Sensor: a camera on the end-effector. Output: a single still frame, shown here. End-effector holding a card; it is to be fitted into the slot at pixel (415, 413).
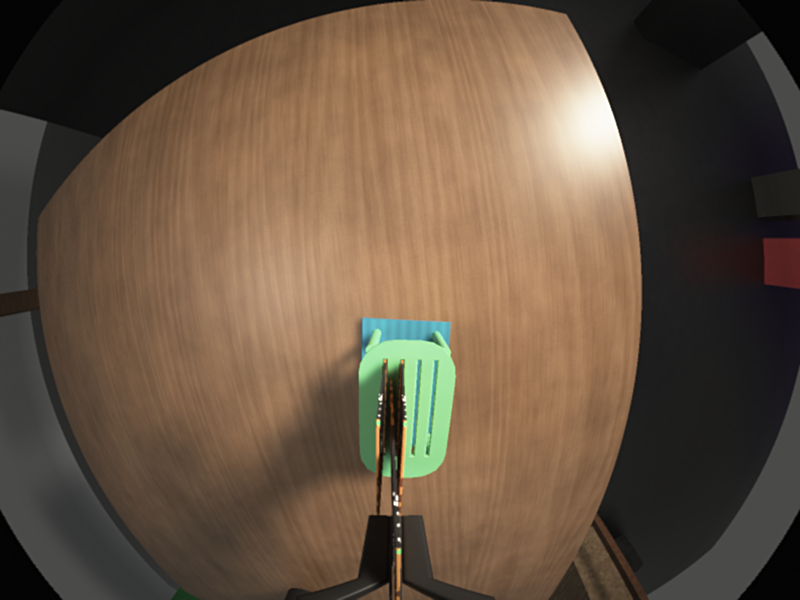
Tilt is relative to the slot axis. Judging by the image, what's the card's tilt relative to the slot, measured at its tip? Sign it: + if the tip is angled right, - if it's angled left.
-2.0°
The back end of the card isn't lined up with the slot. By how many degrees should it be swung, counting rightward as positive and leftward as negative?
-2.0°
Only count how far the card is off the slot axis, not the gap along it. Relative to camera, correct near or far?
Near
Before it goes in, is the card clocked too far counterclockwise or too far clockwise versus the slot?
counterclockwise
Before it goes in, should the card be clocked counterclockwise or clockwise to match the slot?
clockwise
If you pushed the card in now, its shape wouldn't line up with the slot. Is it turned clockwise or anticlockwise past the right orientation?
It's turned anticlockwise past it.
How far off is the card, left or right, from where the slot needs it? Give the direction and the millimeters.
12 mm left
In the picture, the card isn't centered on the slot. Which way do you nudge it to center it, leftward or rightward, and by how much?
Rightward, 12 mm
